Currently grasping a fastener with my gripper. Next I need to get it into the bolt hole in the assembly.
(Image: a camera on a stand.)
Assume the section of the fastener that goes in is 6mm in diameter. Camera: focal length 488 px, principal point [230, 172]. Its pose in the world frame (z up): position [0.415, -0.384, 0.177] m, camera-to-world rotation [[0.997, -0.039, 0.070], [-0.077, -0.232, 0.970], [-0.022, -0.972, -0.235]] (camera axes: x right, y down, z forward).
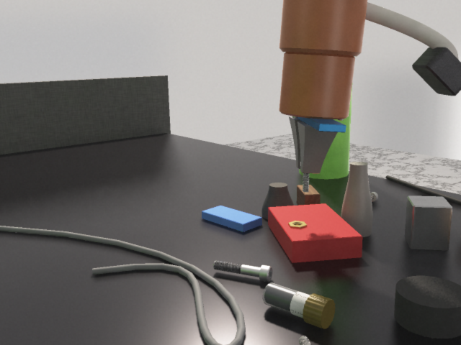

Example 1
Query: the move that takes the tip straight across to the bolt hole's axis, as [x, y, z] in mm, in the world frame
[-8.7, -6.5, 0.0]
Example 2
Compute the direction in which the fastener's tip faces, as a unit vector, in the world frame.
[-0.02, 0.00, -1.00]
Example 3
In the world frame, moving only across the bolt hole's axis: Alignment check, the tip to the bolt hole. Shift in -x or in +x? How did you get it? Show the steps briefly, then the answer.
Move right ≈ -7.1 mm, along [0.98, -0.22, 0.00]
Move away from the camera ≈ -8.3 mm, along [0.22, 0.98, 0.00]
x: -7.1 × 0.98 + -8.3 × 0.22 = -8.8 mm
So: -x
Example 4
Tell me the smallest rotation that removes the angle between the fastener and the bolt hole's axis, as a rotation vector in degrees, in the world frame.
[0, -1, 0]
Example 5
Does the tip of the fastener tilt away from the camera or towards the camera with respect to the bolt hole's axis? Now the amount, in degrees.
Can't tell exactly from this view: probably between 35° towards and 4° away. A closer look or another angle would help.
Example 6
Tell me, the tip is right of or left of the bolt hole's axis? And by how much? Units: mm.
7.1 mm right
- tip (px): [305, 191]
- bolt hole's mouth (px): [297, 223]
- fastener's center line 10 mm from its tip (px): [305, 181]
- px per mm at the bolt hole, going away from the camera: 0.4
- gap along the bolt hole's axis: 29.1 mm
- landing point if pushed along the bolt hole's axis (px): [305, 221]
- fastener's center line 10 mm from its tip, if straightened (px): [305, 181]
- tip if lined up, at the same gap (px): [297, 193]
